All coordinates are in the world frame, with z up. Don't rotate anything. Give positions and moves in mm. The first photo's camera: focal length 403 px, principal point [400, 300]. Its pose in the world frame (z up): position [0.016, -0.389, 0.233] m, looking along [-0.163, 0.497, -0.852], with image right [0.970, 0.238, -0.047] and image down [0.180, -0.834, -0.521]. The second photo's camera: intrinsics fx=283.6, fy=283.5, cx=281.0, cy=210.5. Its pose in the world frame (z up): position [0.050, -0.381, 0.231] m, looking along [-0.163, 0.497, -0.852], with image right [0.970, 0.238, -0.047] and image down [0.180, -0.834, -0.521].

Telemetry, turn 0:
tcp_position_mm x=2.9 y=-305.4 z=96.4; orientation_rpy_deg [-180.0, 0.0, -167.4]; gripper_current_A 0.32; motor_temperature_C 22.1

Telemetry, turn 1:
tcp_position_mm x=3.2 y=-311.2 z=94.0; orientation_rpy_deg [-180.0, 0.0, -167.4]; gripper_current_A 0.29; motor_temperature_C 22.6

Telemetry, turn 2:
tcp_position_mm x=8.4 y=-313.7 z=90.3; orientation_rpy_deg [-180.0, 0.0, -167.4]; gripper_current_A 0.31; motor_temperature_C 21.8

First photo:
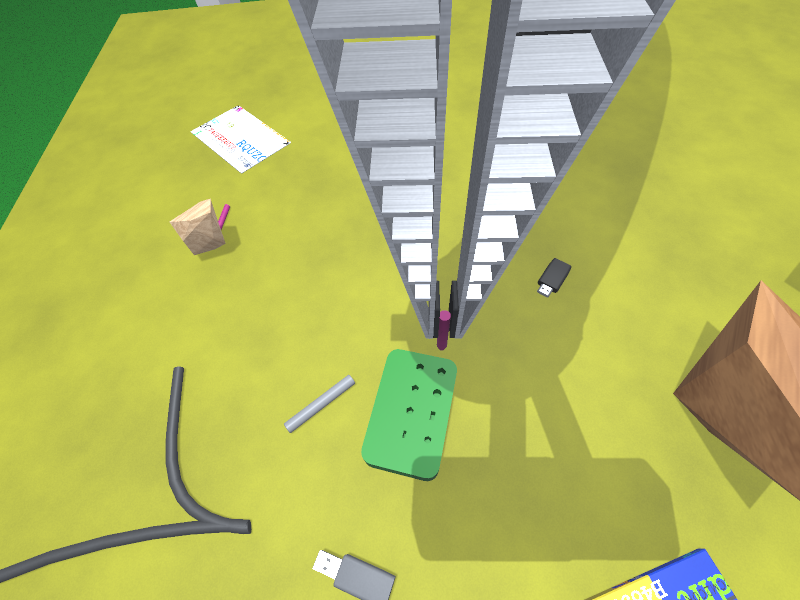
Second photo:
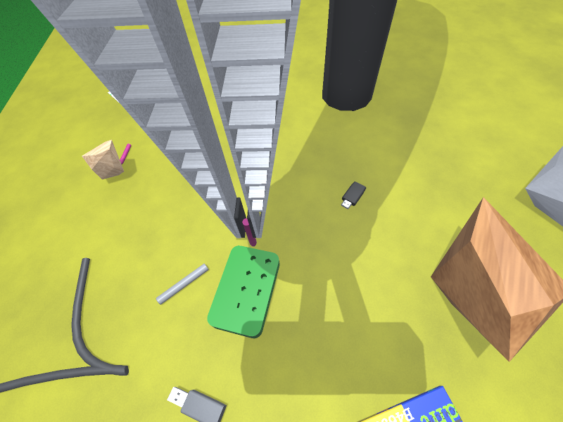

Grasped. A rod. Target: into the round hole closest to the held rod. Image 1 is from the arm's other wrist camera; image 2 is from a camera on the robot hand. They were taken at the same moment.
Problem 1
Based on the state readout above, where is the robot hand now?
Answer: x=8.4 y=-313.7 z=90.3
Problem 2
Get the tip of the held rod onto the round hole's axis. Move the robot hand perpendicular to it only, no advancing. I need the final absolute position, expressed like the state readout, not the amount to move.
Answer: x=8.4 y=-313.7 z=90.3
